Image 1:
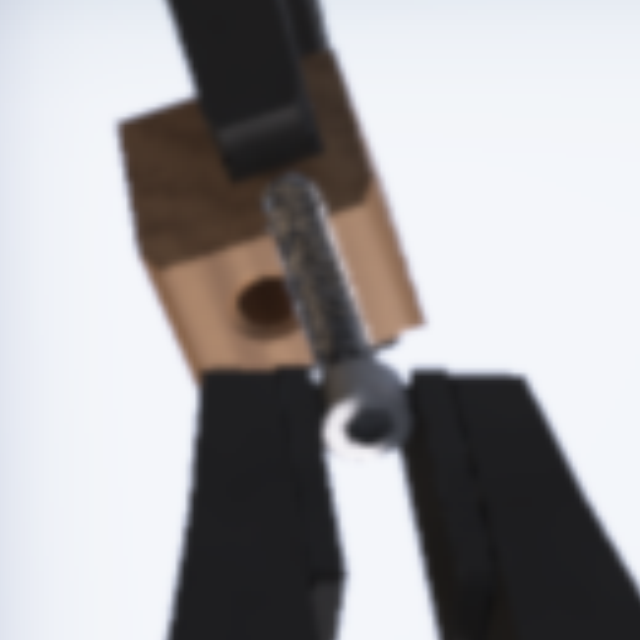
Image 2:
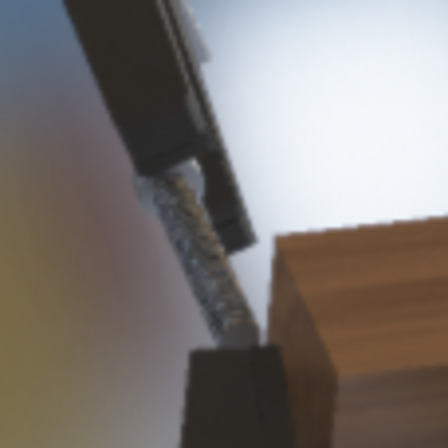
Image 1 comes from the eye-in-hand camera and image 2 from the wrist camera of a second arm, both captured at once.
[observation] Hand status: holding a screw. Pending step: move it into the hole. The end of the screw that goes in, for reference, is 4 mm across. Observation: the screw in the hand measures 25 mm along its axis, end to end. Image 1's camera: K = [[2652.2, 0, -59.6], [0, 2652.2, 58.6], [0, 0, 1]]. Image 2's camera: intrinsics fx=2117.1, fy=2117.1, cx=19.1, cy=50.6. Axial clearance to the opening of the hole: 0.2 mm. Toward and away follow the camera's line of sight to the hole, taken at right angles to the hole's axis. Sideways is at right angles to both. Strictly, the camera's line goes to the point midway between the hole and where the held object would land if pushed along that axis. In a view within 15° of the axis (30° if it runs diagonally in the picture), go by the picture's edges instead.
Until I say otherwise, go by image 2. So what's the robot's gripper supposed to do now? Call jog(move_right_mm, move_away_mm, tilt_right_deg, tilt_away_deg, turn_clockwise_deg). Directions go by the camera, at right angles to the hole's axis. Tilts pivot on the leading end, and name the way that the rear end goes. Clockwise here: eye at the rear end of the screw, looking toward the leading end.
jog(10.1, -0.4, 2, -3, 0)
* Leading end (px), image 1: (289, 196)
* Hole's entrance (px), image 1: (269, 307)
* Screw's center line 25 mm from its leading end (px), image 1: (367, 424)
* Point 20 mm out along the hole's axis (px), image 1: (313, 496)
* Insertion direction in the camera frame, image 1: [-0.04, -0.55, 0.84]
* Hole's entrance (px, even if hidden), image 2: (353, 288)
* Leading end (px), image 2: (239, 340)
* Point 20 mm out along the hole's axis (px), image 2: (283, 147)
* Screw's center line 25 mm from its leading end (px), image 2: (164, 174)
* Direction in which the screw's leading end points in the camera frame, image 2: [0.19, 0.49, -0.85]
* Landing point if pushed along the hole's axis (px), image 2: (240, 342)
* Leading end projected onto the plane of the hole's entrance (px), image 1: (288, 194)
